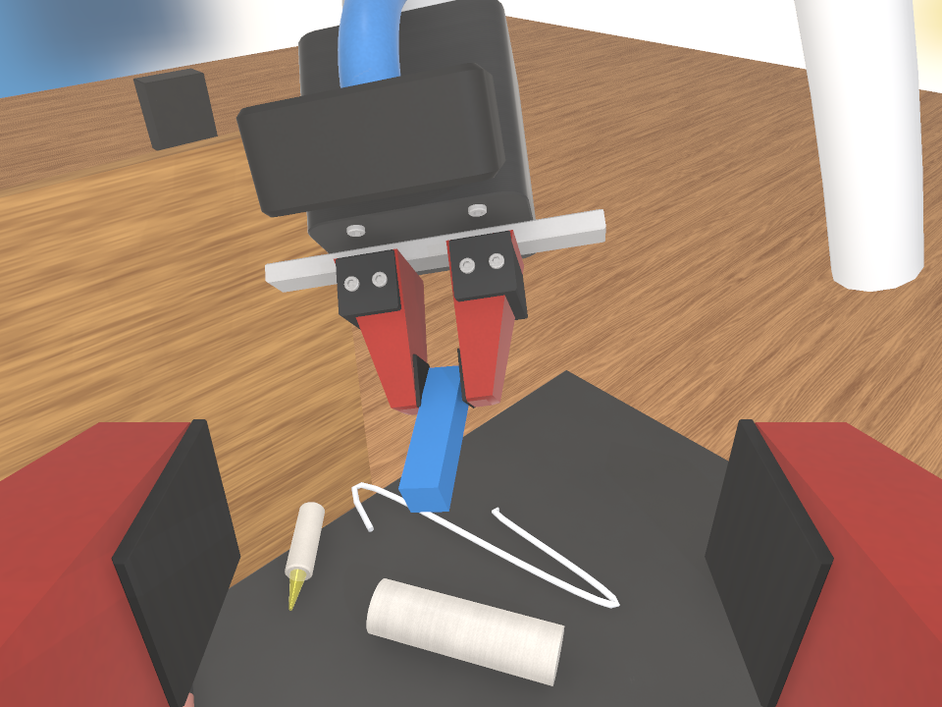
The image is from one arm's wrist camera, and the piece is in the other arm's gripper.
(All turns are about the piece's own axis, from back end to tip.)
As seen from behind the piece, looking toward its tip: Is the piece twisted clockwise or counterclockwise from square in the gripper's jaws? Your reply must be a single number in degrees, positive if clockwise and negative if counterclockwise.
+2
